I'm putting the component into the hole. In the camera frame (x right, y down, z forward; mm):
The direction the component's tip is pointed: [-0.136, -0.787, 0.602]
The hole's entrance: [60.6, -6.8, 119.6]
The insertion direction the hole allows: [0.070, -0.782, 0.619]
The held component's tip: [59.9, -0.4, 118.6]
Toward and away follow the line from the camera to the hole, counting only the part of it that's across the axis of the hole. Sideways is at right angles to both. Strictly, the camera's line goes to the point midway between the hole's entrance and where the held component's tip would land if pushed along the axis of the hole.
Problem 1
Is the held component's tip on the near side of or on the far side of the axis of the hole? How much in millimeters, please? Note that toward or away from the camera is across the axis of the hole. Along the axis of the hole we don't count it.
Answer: far side, 2.6 mm

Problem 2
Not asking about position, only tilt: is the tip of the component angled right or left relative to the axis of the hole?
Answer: left

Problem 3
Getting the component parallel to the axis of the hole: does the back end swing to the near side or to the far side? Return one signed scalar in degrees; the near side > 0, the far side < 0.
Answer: 7.0

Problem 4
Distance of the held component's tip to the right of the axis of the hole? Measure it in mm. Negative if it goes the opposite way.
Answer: -1.8
